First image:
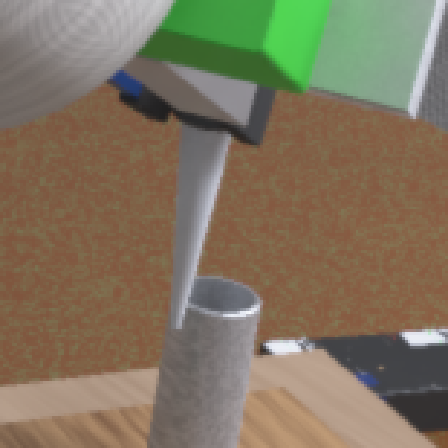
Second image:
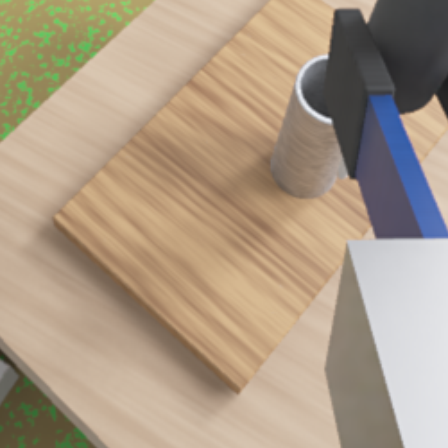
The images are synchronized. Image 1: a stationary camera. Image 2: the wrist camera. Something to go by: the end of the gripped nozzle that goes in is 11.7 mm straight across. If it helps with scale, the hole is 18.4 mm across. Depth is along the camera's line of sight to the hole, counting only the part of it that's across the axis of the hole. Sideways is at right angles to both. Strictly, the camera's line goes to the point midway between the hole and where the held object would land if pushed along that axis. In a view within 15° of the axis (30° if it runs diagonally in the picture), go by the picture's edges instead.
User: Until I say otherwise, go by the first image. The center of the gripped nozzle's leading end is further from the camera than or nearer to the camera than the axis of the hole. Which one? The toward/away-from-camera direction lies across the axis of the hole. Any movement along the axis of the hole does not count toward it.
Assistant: Nearer
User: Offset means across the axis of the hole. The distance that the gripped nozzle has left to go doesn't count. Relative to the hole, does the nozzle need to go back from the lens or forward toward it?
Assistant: Back from the lens, 23 mm.
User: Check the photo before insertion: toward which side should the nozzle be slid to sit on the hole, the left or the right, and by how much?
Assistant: The right, 8 mm
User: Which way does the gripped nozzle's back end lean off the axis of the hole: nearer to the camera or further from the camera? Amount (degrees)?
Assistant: 0.0°
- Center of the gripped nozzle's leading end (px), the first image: [175, 327]
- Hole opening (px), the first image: [216, 295]
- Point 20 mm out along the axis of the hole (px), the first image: [229, 214]
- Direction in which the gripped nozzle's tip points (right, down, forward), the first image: [-0.17, 0.95, 0.25]
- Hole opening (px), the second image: [335, 88]
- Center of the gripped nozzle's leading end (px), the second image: [341, 174]
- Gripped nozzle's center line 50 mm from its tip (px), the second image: [393, 75]
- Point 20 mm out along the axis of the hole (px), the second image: [351, 48]
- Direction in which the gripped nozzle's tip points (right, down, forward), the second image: [-0.01, 0.51, 0.86]
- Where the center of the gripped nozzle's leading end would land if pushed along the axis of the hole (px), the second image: [340, 176]
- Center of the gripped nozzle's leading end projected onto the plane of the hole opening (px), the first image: [174, 331]
